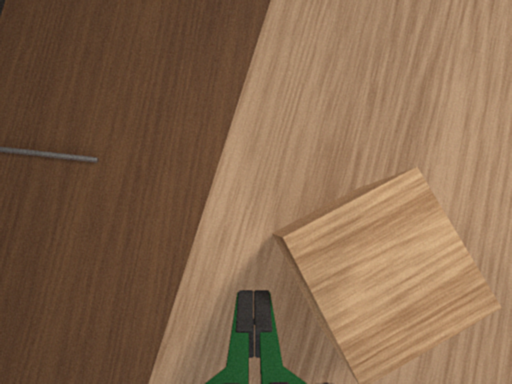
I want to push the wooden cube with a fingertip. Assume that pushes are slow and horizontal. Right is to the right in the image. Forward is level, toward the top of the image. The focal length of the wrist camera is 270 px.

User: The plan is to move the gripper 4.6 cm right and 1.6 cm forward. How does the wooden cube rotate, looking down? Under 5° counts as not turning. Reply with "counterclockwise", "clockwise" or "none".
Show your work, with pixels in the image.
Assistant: The push goes from (253, 302) to (347, 267).
In the image, it goes mostly right.
The center of mass is at (359, 261).
The push's line passes through the center of mass.
Pushing right, through the center of mass, slides it with almost no turn.
Answer: none

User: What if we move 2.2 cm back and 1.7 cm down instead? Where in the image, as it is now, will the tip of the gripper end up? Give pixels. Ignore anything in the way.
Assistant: (253, 336)

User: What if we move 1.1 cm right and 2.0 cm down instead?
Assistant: (273, 292)

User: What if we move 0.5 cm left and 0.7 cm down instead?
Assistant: (243, 298)

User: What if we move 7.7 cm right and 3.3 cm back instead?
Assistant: (415, 374)

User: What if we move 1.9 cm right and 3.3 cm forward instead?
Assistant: (292, 234)
